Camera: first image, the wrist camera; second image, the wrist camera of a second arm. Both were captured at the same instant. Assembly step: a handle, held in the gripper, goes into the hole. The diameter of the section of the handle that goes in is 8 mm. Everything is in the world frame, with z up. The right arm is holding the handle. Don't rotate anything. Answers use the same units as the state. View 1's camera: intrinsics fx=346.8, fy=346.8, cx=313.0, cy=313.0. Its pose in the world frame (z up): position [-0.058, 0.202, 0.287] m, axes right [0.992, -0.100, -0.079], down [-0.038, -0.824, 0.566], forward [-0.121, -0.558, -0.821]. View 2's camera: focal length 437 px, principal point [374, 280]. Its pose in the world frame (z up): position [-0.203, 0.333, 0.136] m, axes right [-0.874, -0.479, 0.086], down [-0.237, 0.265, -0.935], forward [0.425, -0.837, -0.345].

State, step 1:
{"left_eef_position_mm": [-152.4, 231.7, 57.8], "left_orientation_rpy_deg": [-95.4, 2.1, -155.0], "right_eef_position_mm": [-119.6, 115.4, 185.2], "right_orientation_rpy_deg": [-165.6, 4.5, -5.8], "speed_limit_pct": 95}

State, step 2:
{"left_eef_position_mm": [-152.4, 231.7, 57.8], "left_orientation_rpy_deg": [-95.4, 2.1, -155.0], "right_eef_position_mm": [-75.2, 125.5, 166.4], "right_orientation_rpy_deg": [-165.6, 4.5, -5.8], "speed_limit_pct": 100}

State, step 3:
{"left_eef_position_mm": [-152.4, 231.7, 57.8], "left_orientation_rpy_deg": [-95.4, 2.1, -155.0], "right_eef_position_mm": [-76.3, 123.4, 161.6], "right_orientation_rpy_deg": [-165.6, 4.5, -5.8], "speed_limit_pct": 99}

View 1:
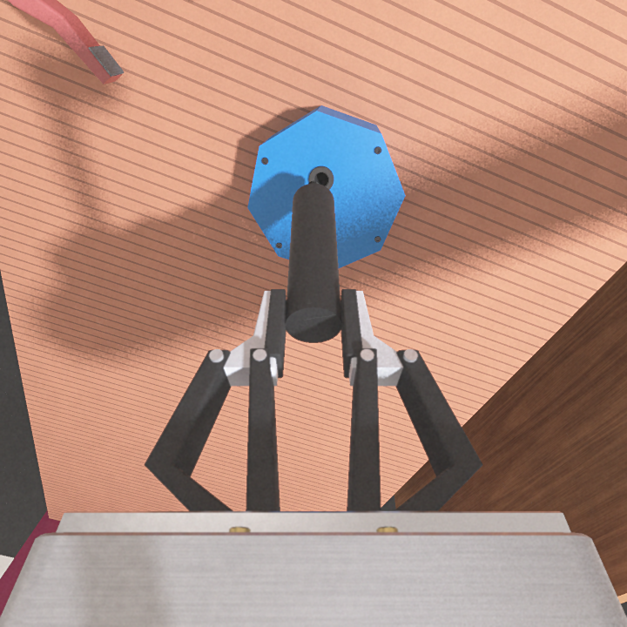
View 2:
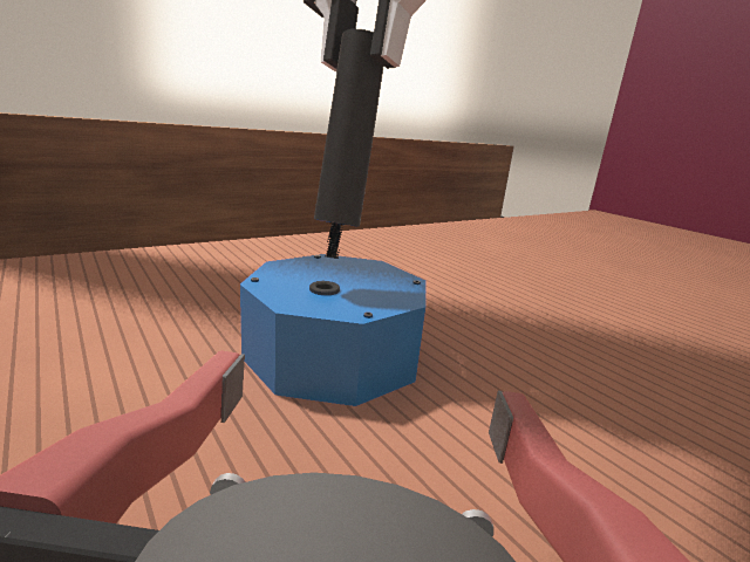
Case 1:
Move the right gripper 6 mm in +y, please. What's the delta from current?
[0.0, 6.0, 0.0]
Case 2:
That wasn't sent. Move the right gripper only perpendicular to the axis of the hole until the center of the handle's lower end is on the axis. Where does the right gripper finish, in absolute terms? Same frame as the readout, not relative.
[-72.6, 122.8, 161.6]
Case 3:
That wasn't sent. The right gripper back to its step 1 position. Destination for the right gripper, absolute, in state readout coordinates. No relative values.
[-119.6, 115.4, 185.2]
